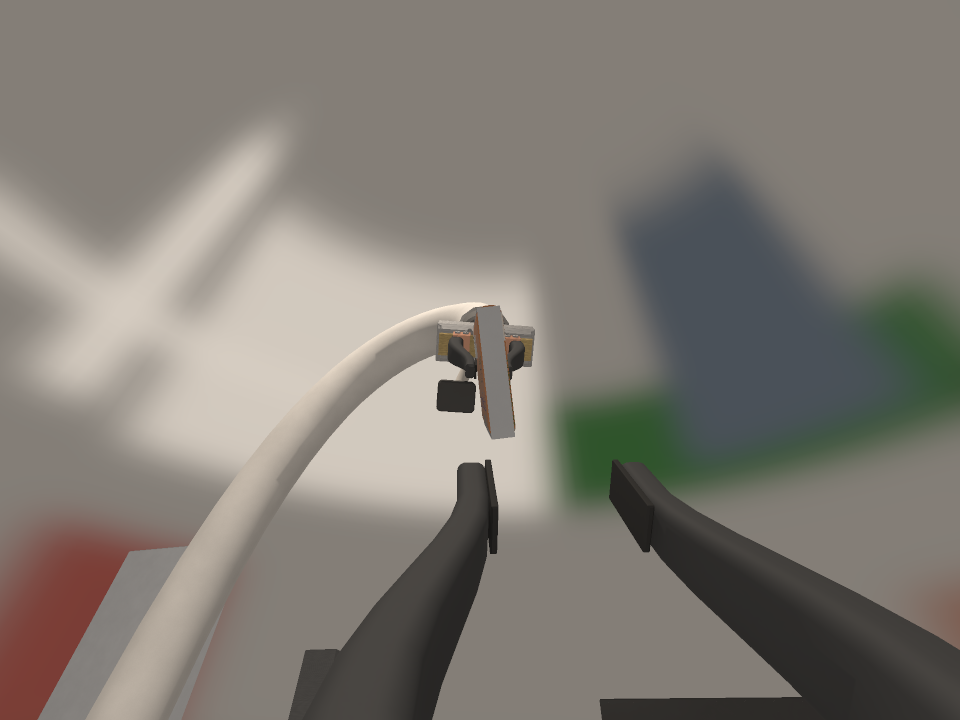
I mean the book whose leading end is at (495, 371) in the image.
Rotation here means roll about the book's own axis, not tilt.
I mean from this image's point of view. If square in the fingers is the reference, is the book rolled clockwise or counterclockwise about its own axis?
counterclockwise

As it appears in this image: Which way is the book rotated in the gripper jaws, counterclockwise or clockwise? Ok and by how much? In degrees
10° counterclockwise

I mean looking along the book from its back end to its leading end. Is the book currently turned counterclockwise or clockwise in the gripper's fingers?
clockwise

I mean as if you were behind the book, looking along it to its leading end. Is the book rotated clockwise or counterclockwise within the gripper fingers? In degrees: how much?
10° clockwise
